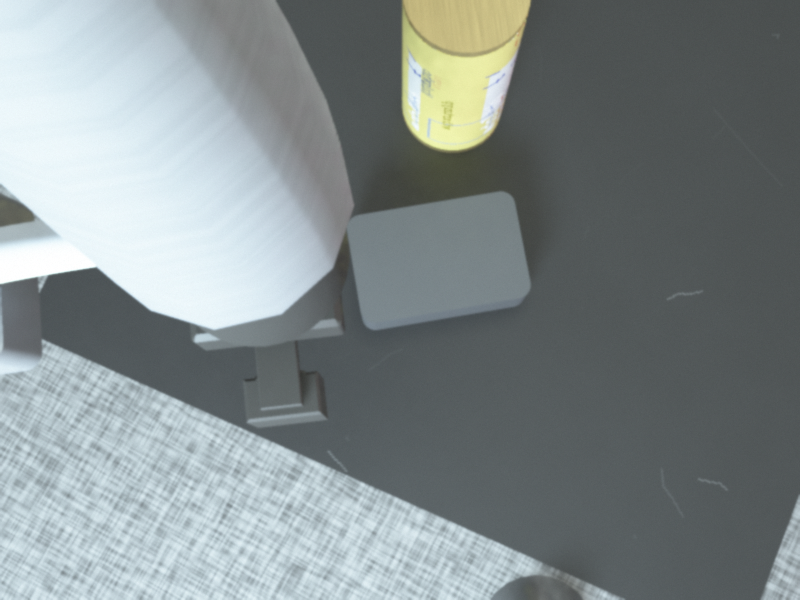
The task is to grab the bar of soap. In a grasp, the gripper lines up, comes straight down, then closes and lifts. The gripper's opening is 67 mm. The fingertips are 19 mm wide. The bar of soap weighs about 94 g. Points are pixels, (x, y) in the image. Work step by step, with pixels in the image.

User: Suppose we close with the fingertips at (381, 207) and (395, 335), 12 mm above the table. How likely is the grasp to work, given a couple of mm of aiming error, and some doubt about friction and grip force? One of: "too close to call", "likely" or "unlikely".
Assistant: Way in: clear.
The fingers overlap it by 14 mm from their tips.
Width at the pads: 55 mm
Once gripped, the pads press on it head-on.
Weight: about 94 g
Center of mass: (437, 261), 25 mm horizontally from the middle of where it's gripped
The pads can hold that.
Answer: likely
